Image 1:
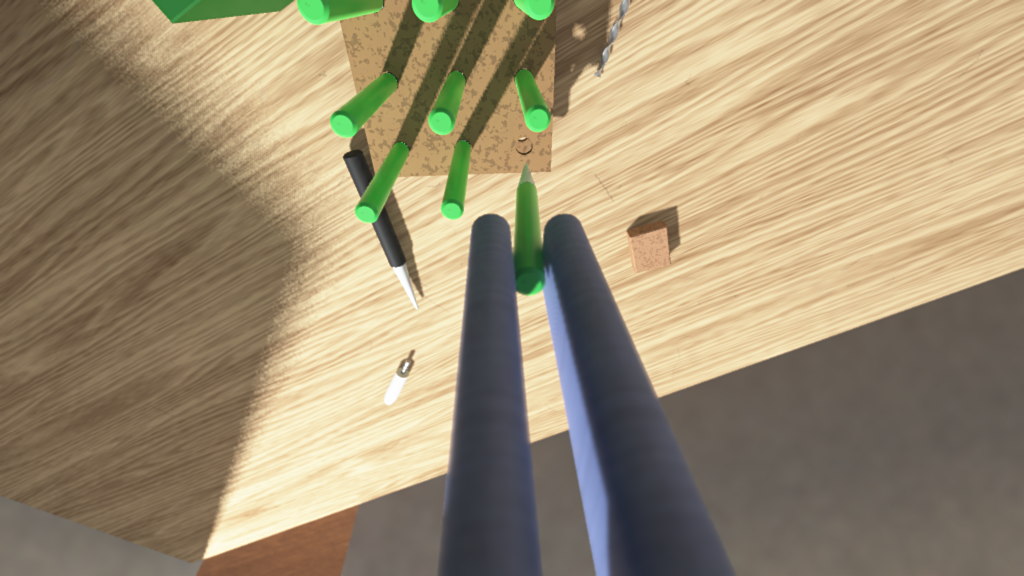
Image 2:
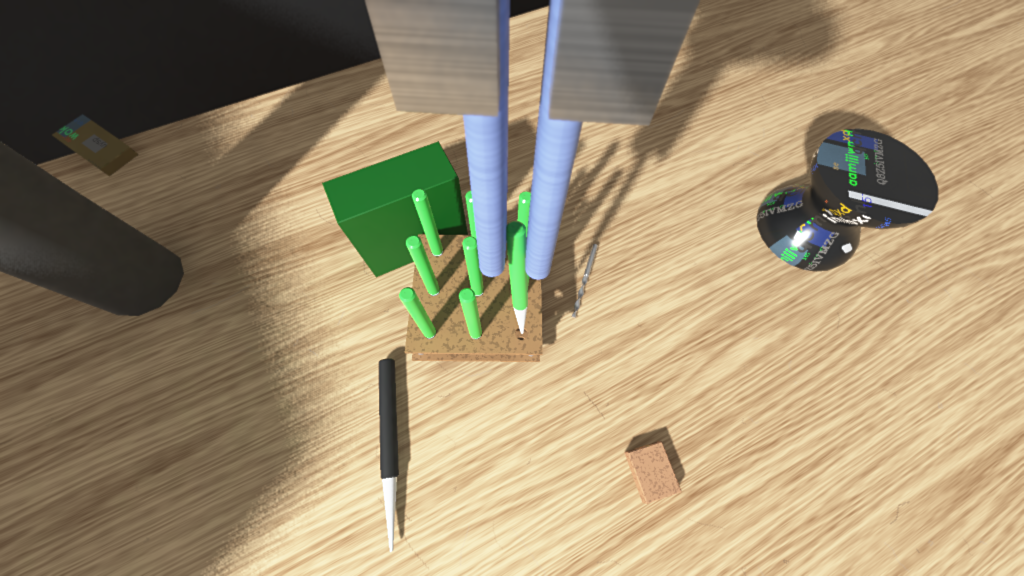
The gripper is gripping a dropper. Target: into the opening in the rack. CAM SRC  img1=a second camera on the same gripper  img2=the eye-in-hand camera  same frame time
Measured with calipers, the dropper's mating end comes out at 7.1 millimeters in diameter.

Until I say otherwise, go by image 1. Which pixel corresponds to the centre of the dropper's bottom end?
[526, 165]
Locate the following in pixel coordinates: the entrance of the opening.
[524, 146]
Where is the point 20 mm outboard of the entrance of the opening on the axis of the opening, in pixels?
[527, 162]
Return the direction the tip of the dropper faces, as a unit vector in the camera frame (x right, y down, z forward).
[0.01, -0.51, 0.86]
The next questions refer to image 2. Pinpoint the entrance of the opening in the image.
[521, 333]
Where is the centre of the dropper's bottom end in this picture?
[522, 332]
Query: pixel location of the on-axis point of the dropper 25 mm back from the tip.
[521, 313]
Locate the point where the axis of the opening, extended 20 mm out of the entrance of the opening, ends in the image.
[522, 323]
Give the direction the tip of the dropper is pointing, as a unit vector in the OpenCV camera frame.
[0.04, 0.49, 0.87]
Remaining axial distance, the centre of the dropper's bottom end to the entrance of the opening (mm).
14.0 mm
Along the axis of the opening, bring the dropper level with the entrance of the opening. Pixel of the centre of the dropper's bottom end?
[521, 339]
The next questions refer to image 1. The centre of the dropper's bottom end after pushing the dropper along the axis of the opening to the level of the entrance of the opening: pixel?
[523, 153]
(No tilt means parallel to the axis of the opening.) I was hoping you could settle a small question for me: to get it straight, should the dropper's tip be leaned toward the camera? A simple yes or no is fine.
Yes
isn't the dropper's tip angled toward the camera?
no
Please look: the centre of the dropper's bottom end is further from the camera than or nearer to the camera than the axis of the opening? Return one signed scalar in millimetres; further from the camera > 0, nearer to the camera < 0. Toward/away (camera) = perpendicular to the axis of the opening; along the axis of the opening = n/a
3.3
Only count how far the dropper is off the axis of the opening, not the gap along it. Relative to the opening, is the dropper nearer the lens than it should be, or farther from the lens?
Farther
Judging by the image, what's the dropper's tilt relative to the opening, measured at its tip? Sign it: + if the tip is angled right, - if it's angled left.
3°
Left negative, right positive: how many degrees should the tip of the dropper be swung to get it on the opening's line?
-3°
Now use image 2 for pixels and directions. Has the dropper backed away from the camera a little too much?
No
